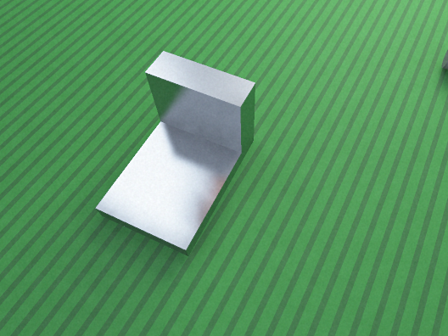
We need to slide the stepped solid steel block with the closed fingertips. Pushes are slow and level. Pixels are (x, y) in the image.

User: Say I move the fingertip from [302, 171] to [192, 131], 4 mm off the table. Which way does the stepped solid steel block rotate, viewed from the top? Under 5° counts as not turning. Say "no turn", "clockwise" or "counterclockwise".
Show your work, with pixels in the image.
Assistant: In the image, it goes mostly left.
The center of mass is at [191, 140]. Projected to the push's height, it's at [194, 152].
The push's line passes above the center of mass.
Pushing left, above the center of mass, turns it counterclockwise.
Answer: counterclockwise
